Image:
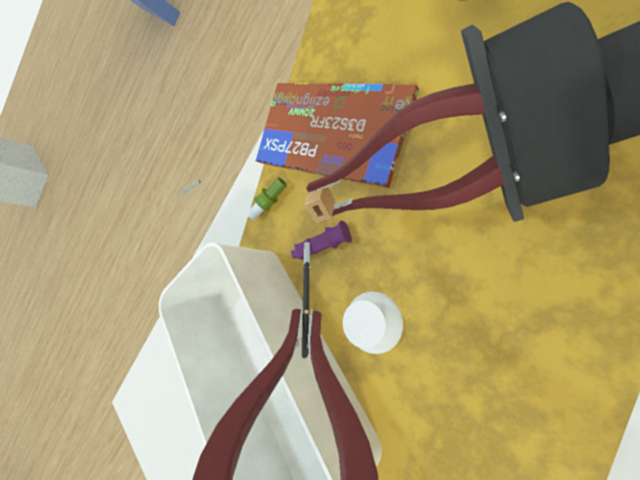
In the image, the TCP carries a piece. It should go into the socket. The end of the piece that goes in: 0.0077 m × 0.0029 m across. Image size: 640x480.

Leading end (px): (306, 246)
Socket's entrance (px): (318, 211)
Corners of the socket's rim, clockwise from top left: (312, 207), (317, 205), (324, 215), (318, 217)
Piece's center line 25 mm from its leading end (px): (306, 280)
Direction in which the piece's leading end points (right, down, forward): [-0.01, -0.74, 0.67]
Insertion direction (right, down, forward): [0.14, -0.61, 0.78]
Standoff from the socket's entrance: 22 mm
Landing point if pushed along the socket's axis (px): (312, 225)
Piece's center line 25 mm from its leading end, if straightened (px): (299, 275)
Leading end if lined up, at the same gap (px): (312, 232)
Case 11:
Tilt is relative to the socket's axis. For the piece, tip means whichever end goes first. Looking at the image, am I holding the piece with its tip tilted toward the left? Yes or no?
Yes
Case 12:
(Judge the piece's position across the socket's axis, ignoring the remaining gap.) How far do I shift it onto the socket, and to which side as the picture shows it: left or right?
1 mm to the right
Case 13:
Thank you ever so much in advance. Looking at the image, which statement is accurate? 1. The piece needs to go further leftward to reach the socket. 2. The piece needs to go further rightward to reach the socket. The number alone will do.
2
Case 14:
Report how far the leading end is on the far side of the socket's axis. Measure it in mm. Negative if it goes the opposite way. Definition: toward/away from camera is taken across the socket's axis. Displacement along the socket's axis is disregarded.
+12
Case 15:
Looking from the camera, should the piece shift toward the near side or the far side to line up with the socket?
Near side
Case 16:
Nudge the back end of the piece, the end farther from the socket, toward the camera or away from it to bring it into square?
Toward the camera
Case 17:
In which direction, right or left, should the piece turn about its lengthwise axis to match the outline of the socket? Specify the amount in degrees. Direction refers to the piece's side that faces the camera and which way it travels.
Left, 34°
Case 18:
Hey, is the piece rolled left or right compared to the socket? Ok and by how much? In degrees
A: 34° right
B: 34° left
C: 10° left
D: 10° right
A
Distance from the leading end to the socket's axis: 12 mm
